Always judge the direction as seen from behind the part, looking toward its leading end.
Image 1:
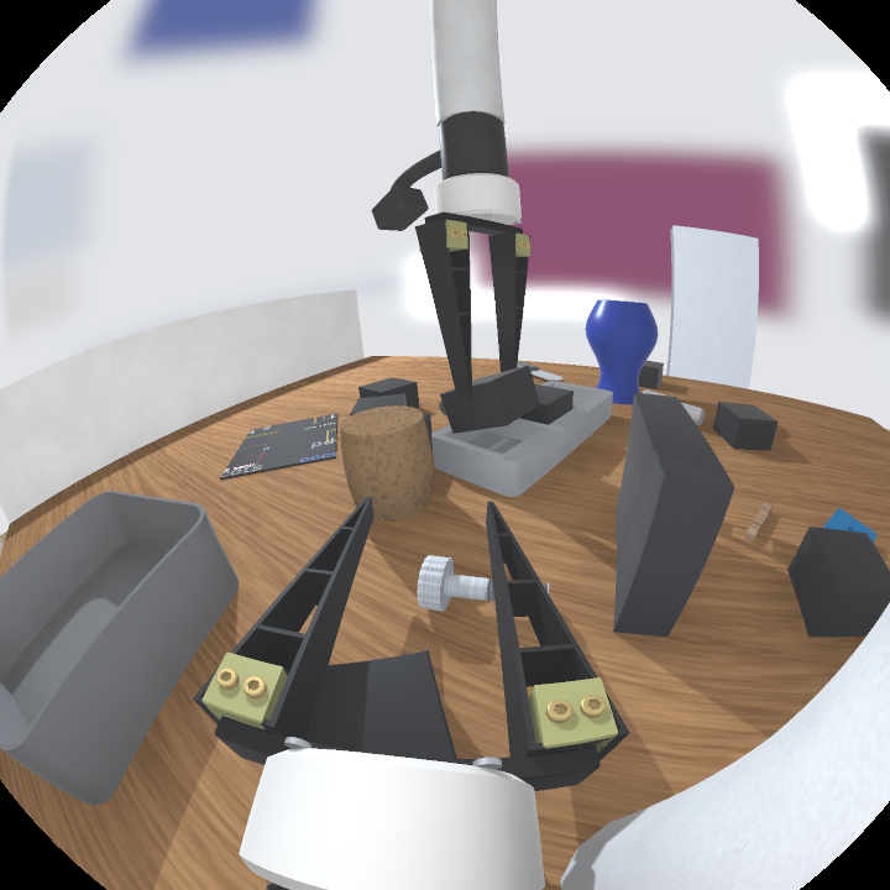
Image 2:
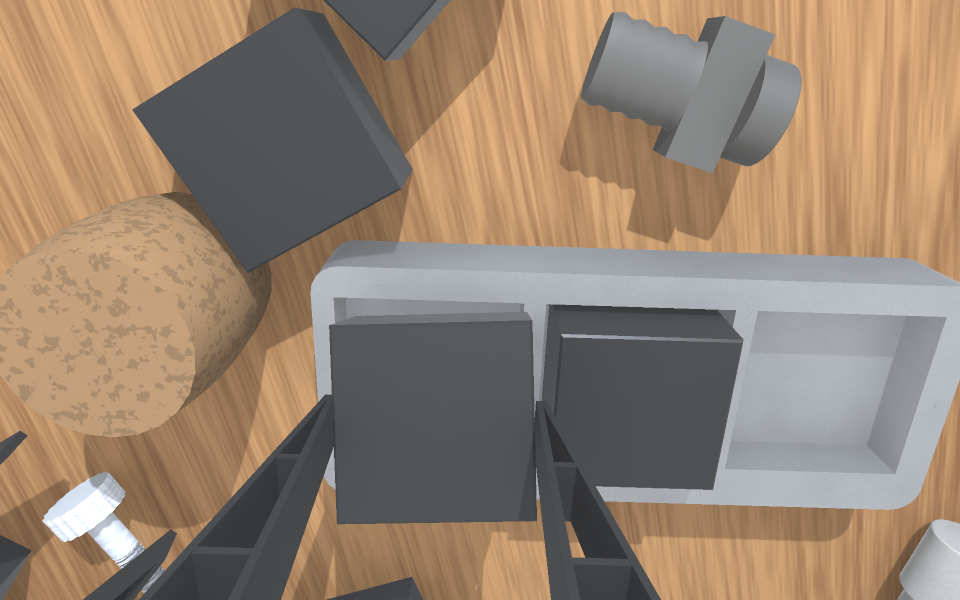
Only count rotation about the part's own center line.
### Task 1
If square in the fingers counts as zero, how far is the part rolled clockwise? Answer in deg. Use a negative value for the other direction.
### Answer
-3.4
